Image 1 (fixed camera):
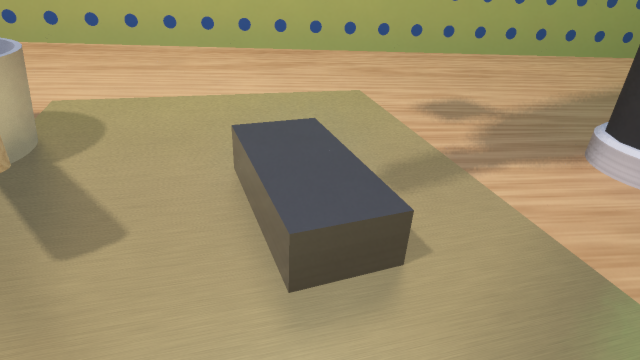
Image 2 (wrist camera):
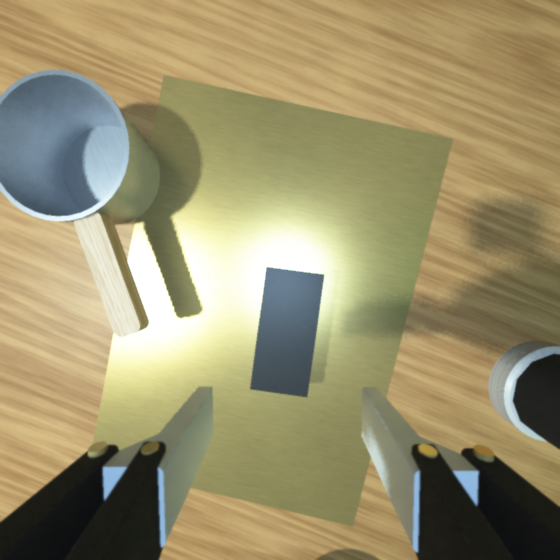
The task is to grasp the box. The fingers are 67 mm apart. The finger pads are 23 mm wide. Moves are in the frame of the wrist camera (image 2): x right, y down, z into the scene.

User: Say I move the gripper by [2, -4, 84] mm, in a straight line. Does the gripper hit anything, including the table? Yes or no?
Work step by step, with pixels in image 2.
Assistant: Path of the gripper's tip: [287, 411] to [286, 350]
Height above the table: 141 mm to 57 mm
Nothing is in the way.
Answer: No

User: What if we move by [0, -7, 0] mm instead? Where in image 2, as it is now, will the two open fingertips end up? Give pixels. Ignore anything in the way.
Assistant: [213, 396] and [361, 397]

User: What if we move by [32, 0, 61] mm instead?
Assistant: [282, 366] and [380, 366]

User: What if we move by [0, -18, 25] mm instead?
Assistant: [224, 355] and [347, 355]

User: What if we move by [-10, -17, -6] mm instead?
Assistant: [185, 378] and [342, 379]

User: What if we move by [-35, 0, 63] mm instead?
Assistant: [185, 365] and [282, 365]

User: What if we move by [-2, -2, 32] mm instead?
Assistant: [224, 379] and [341, 379]

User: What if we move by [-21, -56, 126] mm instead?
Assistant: [225, 283] and [296, 283]

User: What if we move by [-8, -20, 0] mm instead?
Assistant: [195, 367] and [344, 367]
